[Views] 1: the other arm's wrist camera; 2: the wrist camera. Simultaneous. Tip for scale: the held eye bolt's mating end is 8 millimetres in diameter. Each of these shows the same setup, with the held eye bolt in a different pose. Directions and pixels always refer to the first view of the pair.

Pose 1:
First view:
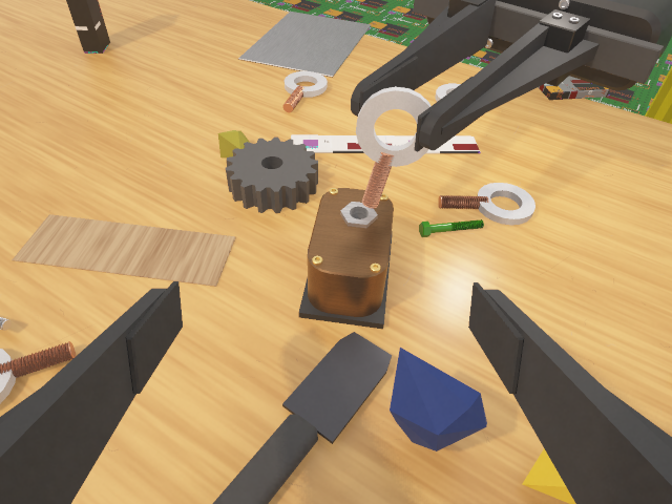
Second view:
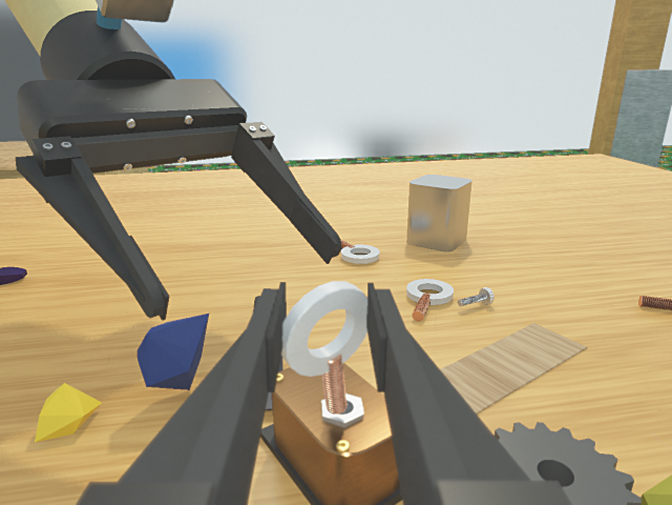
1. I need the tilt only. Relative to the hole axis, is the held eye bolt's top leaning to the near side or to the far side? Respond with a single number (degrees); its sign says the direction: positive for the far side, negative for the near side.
+8

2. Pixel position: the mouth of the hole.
[359, 212]

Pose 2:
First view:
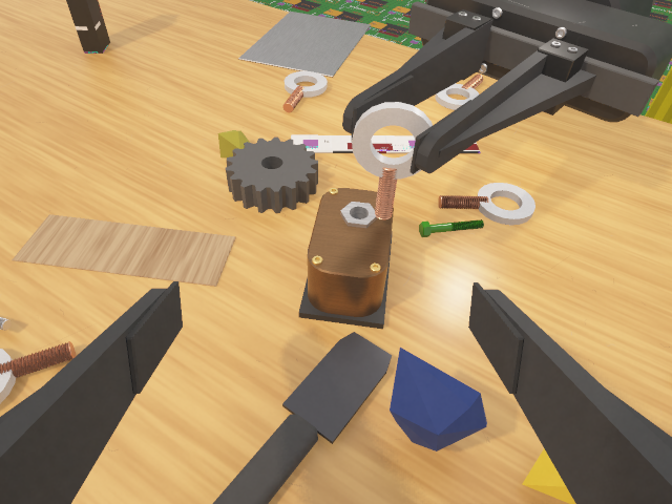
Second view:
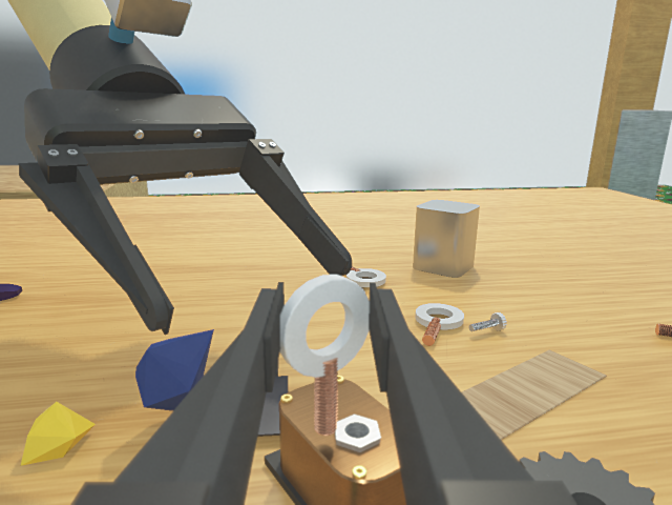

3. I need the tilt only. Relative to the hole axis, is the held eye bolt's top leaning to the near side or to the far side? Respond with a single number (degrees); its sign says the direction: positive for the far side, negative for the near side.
0

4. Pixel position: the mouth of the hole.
[359, 212]

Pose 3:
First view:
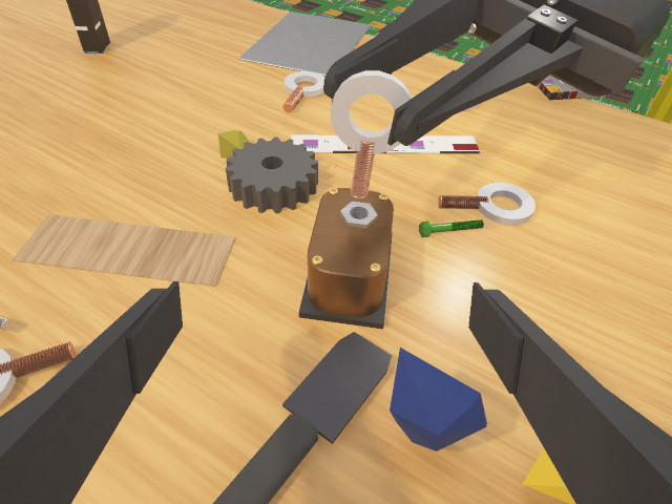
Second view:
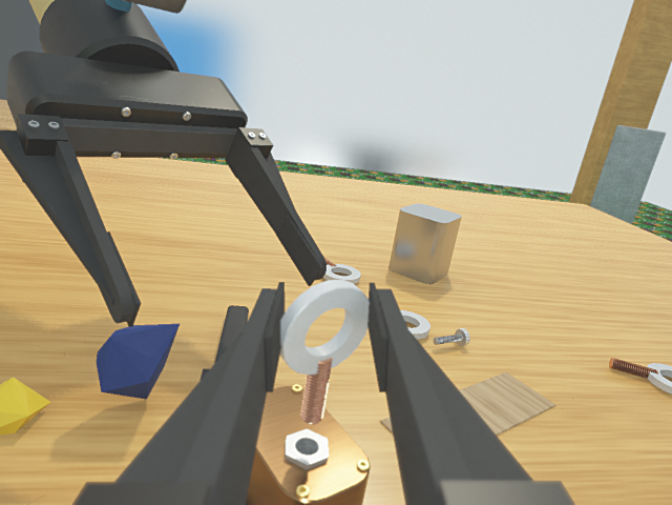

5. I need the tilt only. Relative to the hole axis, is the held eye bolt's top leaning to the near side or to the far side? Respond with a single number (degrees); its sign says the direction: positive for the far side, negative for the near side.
+5

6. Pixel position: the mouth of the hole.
[359, 212]

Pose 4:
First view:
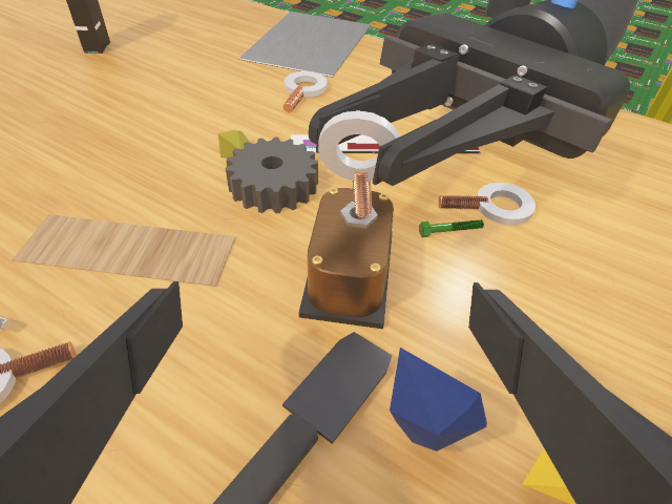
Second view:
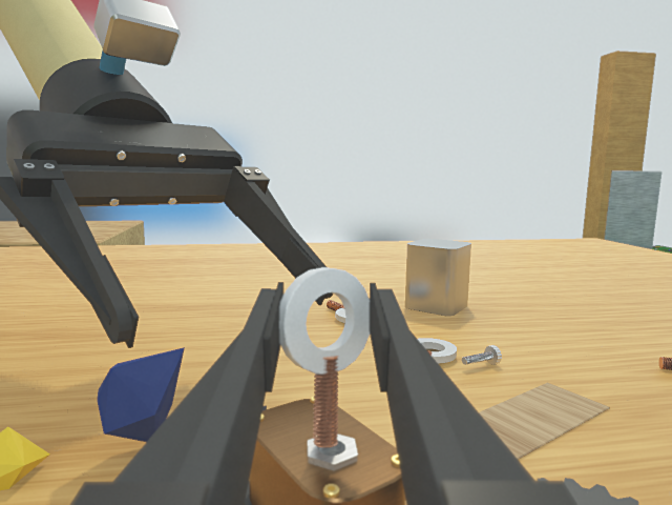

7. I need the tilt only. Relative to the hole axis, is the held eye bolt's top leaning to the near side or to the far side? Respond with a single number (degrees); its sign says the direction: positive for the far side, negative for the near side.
-8

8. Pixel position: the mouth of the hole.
[359, 212]
